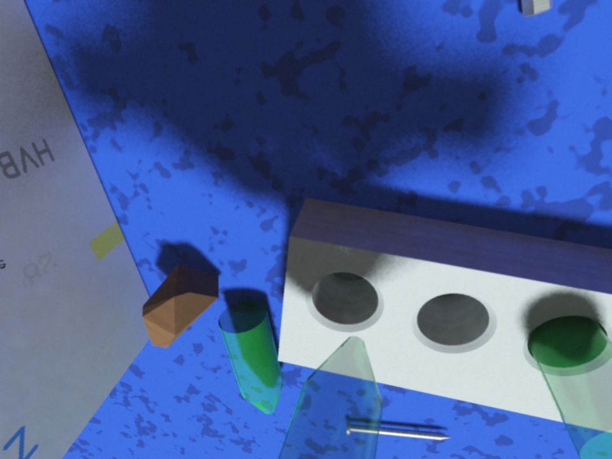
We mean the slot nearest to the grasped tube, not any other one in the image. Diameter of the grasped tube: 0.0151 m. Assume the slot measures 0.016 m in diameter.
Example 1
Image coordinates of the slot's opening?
(344, 302)
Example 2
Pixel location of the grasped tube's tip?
(355, 342)
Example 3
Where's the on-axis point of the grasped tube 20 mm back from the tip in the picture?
(333, 432)
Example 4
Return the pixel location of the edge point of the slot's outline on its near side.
(346, 275)
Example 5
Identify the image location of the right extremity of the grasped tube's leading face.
(364, 344)
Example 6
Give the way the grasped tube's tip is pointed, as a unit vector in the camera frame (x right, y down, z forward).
[0.29, -0.53, 0.80]
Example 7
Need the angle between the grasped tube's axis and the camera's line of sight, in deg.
50°
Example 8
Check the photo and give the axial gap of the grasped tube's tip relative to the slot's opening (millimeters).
10.4 mm
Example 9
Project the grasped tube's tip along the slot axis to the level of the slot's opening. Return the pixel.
(358, 309)
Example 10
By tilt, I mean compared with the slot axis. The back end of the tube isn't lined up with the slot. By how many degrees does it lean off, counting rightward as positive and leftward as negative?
-7°
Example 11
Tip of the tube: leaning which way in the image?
Right
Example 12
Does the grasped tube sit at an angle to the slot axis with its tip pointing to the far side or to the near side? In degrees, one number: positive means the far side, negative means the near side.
-5
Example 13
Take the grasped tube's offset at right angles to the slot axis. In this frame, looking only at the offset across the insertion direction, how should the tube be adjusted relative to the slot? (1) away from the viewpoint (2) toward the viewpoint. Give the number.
2
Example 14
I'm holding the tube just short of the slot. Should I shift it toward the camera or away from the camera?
I should shift it toward the camera.
